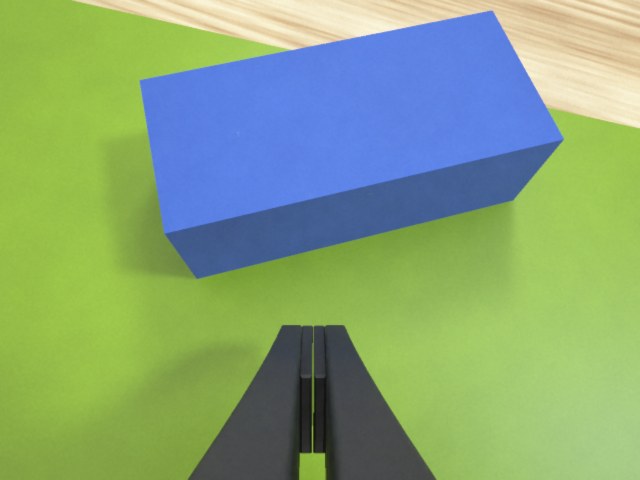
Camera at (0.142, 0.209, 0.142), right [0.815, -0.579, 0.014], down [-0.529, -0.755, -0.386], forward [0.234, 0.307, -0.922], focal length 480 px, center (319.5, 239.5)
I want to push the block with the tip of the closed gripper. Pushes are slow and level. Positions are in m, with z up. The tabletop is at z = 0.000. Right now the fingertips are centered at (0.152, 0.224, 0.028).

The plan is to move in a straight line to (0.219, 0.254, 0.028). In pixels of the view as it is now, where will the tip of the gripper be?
(443, 132)

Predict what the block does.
It slides, and turns counterclockwise by about 20° (seen from above).

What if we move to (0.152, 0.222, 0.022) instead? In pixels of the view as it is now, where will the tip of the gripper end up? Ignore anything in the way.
(318, 368)

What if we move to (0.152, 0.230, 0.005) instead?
(301, 354)

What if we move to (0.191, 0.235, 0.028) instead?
(412, 233)

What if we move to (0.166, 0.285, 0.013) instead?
(235, 174)
